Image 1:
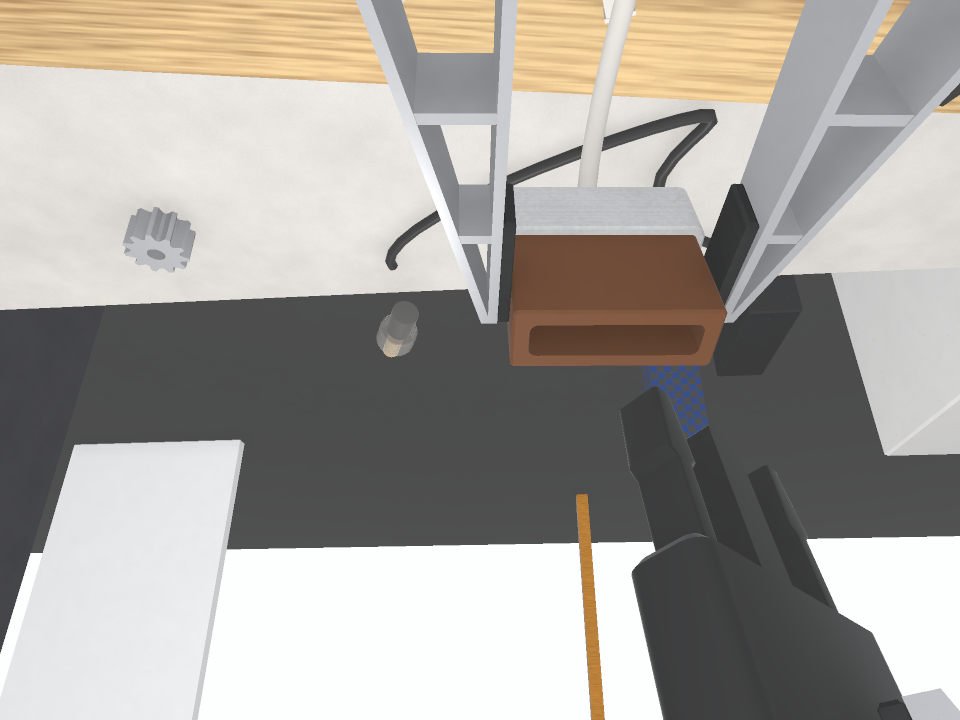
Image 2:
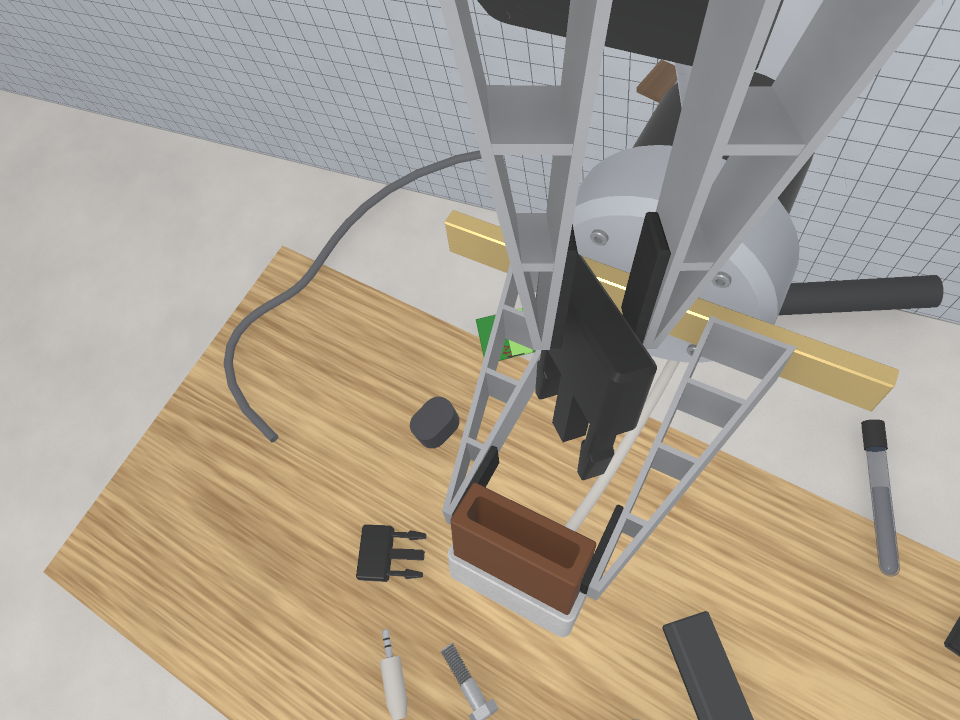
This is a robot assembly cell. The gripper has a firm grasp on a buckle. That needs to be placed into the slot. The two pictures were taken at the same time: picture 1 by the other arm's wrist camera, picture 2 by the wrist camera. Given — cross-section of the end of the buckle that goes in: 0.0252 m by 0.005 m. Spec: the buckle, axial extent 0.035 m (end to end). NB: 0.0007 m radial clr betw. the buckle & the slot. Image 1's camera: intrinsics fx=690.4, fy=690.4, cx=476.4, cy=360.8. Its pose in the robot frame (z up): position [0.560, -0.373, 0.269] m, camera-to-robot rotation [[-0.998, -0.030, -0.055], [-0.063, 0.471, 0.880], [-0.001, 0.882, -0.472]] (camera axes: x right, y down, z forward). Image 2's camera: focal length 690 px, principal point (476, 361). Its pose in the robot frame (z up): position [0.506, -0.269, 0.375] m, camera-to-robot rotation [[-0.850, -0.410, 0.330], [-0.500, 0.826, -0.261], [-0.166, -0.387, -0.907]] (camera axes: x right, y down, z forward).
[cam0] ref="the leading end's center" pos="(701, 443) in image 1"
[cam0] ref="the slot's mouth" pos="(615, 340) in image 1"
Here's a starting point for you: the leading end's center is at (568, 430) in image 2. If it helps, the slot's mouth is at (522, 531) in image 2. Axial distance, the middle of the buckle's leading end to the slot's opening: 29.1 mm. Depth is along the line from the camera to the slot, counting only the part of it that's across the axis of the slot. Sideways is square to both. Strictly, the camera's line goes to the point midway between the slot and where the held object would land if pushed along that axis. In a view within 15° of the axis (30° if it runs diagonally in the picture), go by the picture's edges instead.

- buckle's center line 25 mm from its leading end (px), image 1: (782, 668)
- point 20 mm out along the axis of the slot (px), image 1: (639, 444)
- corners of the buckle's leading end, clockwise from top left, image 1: (617, 411), (655, 384), (777, 472), (741, 493)
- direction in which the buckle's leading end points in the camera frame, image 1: [-0.03, -0.67, 0.74]
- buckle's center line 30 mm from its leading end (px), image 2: (590, 329)
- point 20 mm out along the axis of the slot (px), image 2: (526, 490)
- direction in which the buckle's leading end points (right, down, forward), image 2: [-0.02, 0.64, 0.77]
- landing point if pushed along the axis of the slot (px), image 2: (556, 496)
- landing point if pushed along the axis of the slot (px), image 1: (650, 280)

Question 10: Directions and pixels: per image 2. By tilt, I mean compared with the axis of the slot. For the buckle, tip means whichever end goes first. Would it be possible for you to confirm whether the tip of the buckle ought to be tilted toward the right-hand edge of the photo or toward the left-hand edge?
It ought to be tilted toward the right-hand edge.

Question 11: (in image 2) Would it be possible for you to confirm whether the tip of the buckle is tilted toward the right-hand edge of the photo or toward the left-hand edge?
It is tilted toward the left-hand edge.

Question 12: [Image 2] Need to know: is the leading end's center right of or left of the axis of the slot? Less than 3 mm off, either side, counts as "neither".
right

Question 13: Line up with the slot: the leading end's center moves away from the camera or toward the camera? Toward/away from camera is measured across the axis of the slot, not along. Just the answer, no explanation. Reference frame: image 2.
toward

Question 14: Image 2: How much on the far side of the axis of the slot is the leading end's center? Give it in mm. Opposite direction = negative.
9.9

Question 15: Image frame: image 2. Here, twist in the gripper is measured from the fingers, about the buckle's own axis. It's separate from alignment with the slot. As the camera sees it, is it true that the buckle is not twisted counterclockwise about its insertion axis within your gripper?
No

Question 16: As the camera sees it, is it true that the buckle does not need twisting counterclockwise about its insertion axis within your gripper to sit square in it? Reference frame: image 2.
Yes

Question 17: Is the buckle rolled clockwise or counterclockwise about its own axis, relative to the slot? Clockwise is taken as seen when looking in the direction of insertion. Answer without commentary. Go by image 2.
clockwise

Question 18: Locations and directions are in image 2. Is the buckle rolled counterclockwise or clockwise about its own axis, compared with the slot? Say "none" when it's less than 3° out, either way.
clockwise

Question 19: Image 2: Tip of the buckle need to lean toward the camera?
No

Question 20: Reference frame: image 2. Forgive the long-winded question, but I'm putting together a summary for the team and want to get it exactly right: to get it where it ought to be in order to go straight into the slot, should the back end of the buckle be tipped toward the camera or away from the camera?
Toward

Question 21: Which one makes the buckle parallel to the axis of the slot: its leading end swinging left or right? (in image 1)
right

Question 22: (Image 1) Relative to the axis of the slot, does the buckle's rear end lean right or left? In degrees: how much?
right, 2°
